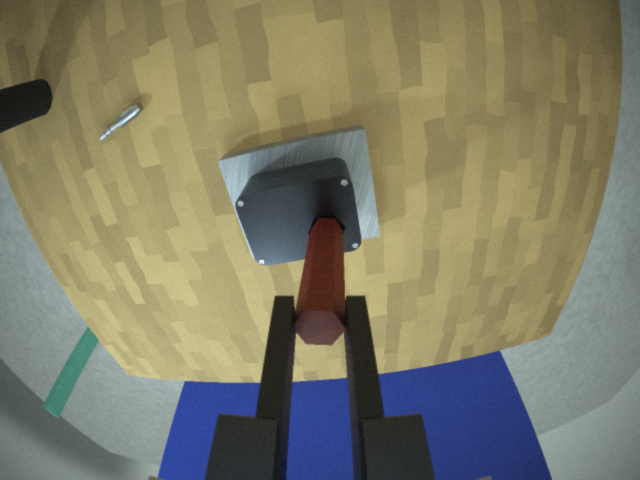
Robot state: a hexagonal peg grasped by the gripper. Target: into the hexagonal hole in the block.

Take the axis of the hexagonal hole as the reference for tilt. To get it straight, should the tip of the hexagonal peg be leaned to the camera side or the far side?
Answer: Lean it 6° to the camera side.
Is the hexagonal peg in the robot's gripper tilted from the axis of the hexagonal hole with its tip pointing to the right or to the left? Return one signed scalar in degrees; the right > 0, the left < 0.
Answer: 3
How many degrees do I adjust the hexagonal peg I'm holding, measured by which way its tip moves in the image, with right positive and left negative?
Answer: -3°
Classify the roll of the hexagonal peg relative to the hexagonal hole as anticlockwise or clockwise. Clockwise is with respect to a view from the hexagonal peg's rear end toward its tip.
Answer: clockwise
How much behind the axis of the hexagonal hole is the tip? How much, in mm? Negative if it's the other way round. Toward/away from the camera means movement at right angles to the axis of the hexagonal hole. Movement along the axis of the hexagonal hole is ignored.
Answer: -0.9
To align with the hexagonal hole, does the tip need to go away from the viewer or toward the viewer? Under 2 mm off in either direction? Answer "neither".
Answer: neither
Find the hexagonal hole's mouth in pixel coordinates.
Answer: x=326, y=230
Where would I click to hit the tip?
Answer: x=326, y=231
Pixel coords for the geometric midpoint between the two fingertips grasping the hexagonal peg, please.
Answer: x=320, y=311
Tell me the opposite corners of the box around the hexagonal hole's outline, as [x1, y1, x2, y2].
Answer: [309, 215, 344, 245]
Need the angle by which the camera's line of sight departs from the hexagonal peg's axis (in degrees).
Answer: 25°
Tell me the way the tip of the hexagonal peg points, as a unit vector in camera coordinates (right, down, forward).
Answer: [0.05, -0.44, 0.89]
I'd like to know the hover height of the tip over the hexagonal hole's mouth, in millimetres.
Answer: 2.5 mm
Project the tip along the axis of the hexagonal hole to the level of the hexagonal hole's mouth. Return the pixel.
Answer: x=326, y=229
